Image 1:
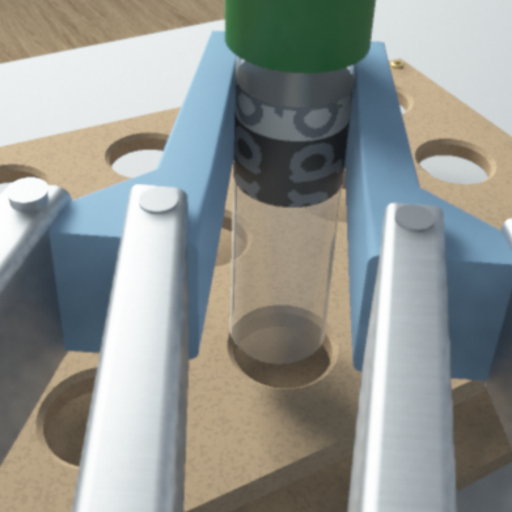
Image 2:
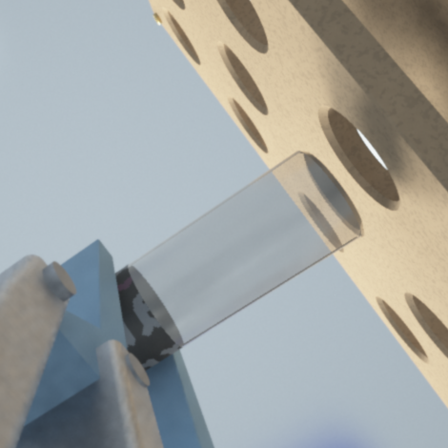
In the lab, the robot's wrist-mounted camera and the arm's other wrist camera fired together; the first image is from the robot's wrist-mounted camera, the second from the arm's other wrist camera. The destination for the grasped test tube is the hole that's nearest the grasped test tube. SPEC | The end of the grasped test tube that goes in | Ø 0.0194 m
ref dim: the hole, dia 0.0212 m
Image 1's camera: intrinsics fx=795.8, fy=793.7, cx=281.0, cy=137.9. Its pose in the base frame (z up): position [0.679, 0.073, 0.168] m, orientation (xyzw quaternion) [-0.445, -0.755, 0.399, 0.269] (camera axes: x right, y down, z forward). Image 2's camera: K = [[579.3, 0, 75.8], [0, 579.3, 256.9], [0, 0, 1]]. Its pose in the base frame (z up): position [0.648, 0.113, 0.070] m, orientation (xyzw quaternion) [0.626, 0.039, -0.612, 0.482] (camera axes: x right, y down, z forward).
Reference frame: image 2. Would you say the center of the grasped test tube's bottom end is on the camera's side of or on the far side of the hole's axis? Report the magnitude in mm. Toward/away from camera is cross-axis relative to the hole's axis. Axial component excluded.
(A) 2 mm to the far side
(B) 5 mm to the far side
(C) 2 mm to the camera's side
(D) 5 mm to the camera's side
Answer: C
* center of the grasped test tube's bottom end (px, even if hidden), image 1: [277, 330]
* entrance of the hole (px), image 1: [283, 344]
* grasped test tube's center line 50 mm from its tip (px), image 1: [291, 121]
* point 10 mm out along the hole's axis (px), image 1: [285, 310]
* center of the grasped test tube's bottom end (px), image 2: [332, 190]
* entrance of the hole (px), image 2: [357, 158]
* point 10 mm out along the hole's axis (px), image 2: [309, 189]
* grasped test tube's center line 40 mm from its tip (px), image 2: [151, 307]
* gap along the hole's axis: 7 mm
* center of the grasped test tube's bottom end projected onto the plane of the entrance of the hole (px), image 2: [368, 167]
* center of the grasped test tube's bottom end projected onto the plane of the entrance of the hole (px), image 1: [275, 355]
